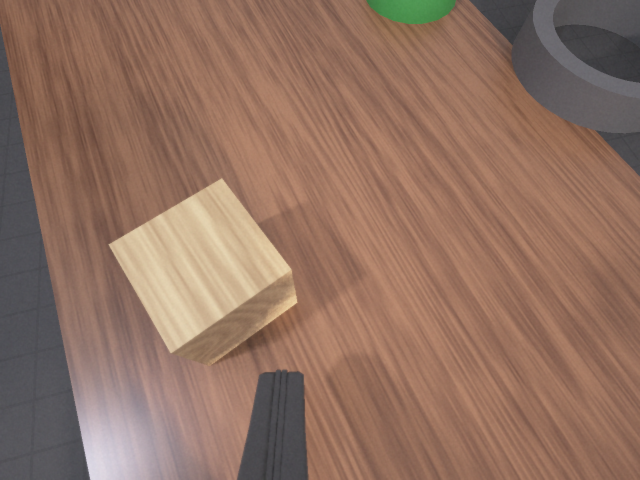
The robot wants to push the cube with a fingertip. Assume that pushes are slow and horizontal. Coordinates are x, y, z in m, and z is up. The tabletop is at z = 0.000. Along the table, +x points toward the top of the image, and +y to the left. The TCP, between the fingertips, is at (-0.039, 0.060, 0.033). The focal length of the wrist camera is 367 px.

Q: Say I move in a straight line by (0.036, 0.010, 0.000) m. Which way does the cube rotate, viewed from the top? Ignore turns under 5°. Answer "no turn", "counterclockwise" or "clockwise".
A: counterclockwise

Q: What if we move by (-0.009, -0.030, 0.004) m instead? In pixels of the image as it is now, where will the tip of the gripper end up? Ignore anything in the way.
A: (382, 414)

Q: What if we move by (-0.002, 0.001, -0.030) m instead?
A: (286, 392)

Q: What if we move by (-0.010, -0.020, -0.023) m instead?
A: (342, 416)
